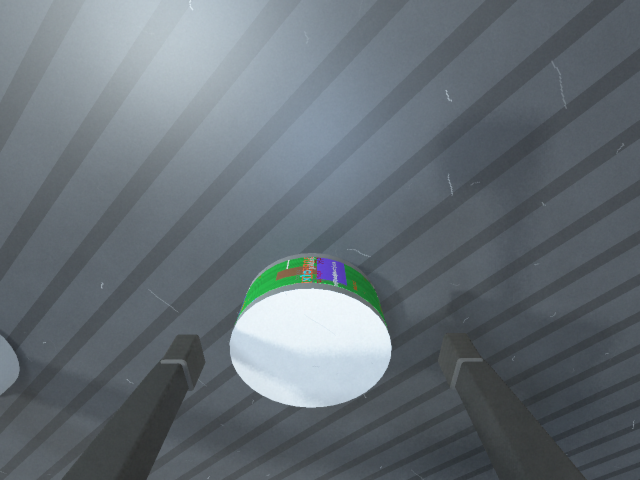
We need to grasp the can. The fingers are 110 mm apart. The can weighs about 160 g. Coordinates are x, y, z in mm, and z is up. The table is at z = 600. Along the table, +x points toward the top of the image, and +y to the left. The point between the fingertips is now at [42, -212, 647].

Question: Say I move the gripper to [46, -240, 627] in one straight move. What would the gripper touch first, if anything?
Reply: The can

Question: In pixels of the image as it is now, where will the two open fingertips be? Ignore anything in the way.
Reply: [270, 312] and [482, 311]

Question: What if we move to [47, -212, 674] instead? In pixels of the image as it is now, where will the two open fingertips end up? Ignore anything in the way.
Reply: [174, 393] and [469, 392]
